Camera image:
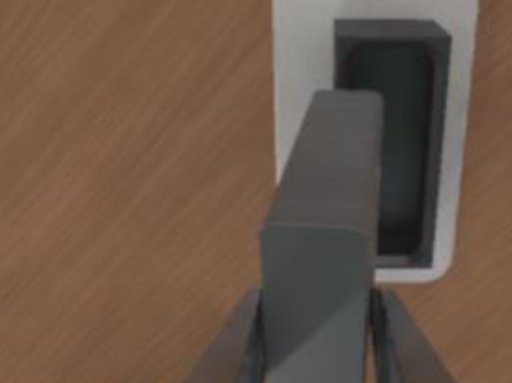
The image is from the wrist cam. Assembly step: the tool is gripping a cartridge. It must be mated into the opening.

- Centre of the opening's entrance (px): [387, 161]
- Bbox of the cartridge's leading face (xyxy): [311, 88, 384, 282]
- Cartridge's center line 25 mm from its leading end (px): [334, 253]
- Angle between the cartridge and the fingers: 7°
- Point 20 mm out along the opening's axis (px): [396, 192]
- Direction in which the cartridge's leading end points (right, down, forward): [0.11, -0.50, 0.86]
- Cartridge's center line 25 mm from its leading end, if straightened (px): [349, 241]

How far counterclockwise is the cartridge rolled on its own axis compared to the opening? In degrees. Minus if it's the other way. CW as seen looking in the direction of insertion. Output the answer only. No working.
0

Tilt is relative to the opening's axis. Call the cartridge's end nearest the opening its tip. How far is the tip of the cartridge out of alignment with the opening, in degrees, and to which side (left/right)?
8 degrees, right

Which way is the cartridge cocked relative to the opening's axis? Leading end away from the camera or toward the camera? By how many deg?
5° toward

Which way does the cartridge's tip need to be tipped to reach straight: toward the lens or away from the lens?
Away from the lens, by 5°.

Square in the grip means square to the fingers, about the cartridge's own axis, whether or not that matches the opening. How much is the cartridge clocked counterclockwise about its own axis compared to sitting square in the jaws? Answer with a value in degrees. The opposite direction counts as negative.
0
